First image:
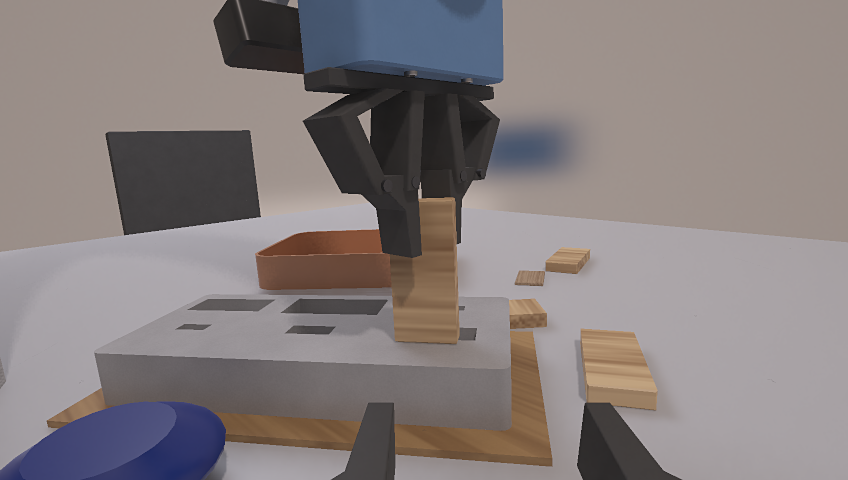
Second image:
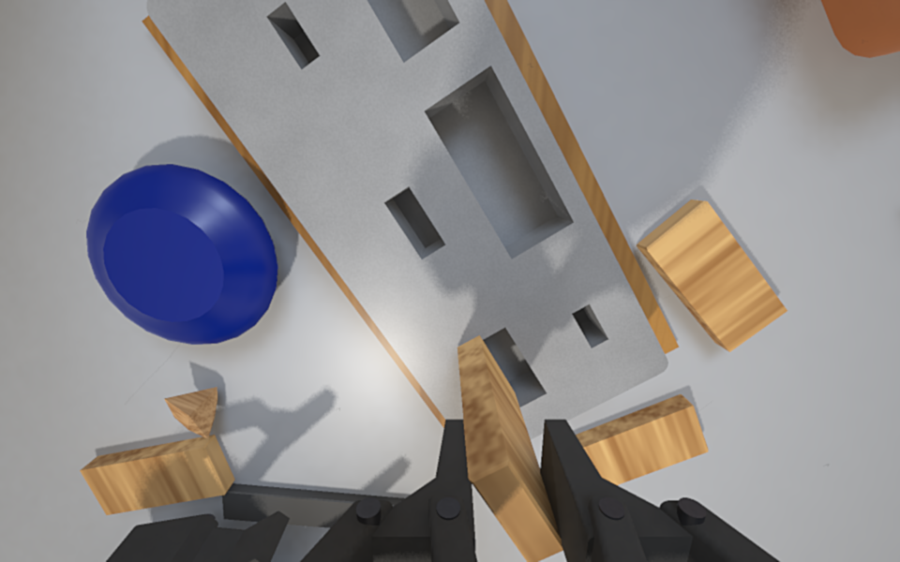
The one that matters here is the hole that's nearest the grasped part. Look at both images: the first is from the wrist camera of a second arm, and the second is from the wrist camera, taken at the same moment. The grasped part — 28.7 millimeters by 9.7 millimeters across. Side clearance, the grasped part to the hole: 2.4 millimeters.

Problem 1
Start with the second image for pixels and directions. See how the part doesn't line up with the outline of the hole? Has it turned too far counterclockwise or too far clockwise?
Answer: clockwise

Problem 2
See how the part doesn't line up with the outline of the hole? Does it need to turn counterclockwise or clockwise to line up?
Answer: counterclockwise

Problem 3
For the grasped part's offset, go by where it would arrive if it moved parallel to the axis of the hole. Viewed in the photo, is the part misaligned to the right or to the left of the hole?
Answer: Left

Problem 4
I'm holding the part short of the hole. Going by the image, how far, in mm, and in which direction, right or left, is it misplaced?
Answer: 9 mm, left

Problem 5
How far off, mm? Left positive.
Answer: 9 mm

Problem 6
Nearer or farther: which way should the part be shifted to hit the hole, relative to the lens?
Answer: Farther

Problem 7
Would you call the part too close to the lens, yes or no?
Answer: Yes

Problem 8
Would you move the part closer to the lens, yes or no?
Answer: No

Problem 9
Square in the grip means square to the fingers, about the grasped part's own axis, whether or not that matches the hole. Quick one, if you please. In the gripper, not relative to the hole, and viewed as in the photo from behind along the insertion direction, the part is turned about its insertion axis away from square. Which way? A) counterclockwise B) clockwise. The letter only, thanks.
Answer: A
